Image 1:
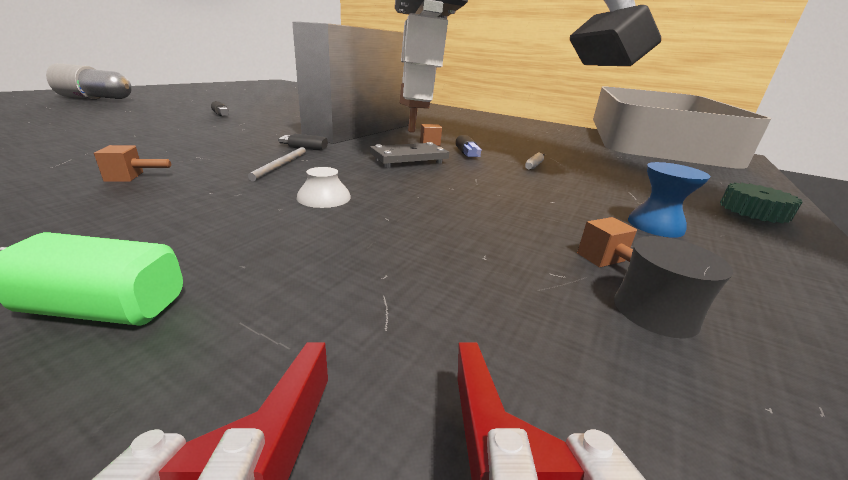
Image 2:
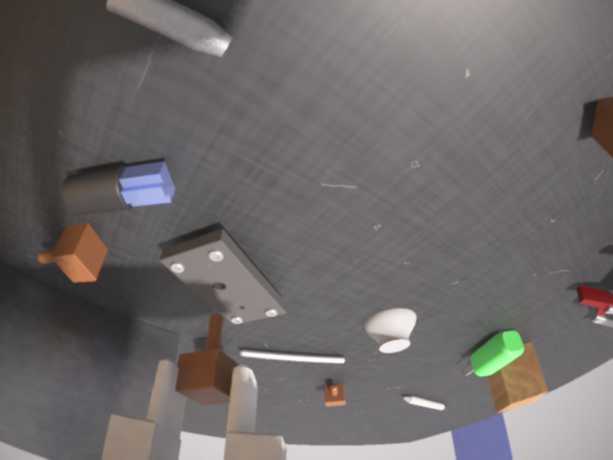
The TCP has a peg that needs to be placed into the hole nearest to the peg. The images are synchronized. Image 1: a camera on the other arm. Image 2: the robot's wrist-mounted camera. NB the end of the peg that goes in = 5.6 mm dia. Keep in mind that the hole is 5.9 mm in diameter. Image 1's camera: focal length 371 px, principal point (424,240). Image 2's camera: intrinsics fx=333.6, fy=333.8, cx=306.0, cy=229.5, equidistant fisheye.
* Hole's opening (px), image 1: (413,147)
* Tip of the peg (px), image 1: (411,132)
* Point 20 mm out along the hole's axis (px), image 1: (414,122)
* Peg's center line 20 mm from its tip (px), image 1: (414,105)
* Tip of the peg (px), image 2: (217,315)
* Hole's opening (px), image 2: (219,286)
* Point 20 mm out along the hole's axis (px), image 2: (213,329)
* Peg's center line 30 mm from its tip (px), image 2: (208,384)
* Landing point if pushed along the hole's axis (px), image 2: (220,289)
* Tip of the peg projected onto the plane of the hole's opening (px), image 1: (410,147)
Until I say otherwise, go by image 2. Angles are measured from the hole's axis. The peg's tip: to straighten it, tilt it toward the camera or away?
Toward, by 3°.
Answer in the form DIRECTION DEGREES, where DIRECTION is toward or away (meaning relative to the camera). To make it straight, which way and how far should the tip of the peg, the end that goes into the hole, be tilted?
toward 3
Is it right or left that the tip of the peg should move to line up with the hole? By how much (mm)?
Left, 0.6 mm
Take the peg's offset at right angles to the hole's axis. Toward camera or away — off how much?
2.3 mm away from the camera.
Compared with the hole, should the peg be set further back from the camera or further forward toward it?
Further forward
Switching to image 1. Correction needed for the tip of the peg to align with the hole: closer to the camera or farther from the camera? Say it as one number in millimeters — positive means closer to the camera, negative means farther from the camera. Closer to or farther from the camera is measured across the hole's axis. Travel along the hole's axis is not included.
-0.2
